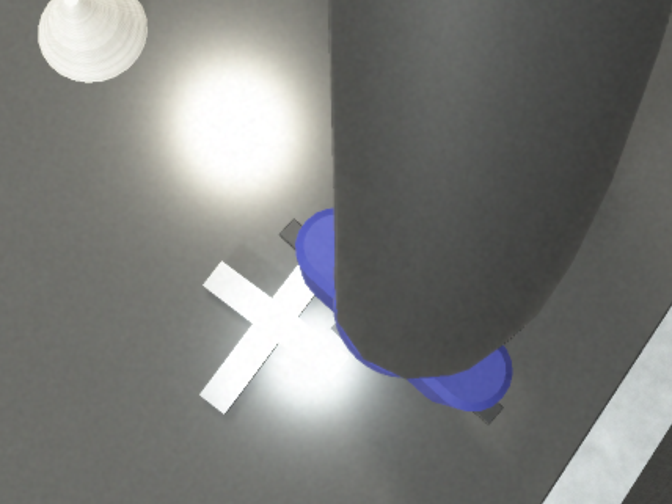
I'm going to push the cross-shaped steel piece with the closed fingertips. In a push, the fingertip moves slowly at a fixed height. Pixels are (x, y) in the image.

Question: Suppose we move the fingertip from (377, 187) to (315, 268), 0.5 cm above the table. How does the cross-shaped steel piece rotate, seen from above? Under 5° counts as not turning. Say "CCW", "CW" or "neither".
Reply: neither
